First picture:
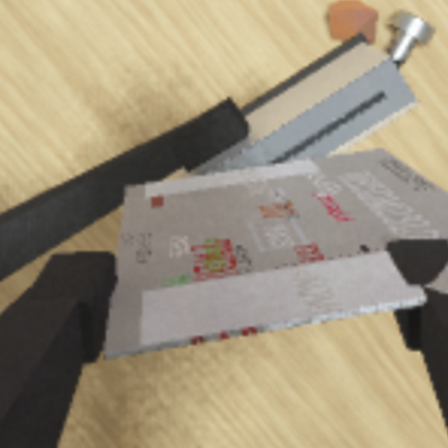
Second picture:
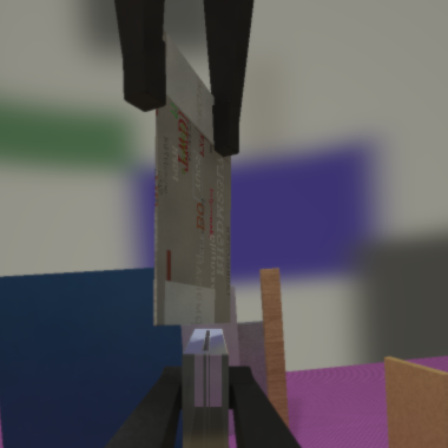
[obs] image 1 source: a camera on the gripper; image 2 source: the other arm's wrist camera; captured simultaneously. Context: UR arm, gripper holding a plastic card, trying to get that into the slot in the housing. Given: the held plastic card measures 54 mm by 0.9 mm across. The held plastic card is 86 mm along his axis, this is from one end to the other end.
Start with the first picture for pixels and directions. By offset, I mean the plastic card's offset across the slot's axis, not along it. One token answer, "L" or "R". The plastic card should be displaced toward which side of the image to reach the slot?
R
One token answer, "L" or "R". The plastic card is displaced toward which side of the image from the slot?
L
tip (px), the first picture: (256, 168)
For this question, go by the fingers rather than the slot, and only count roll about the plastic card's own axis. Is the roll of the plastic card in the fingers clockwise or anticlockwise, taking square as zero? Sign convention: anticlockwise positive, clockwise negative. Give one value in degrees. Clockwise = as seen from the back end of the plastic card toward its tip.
5
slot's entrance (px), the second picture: (207, 337)
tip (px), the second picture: (199, 324)
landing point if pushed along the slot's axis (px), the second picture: (199, 339)
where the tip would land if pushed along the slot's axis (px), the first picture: (255, 163)
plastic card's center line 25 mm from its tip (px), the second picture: (200, 252)
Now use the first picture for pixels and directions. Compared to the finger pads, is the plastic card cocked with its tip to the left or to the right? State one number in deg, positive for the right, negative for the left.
-6
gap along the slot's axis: 5.3 mm
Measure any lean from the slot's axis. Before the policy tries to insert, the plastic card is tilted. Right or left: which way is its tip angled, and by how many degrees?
Left, 3 degrees
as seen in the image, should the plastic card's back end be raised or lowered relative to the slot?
it should be lowered.
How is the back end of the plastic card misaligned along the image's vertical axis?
Tilted up
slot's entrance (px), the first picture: (276, 162)
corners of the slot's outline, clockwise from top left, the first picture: (171, 226), (379, 93), (383, 99), (175, 231)
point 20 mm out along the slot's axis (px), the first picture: (285, 186)
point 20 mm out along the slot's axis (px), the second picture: (207, 282)
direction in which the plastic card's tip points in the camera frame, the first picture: [-0.13, -0.11, 0.98]
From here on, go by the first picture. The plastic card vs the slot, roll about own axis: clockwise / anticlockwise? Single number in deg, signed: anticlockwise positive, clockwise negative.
-25
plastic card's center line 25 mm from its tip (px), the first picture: (272, 195)
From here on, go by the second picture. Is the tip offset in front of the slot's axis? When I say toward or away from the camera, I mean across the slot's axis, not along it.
yes
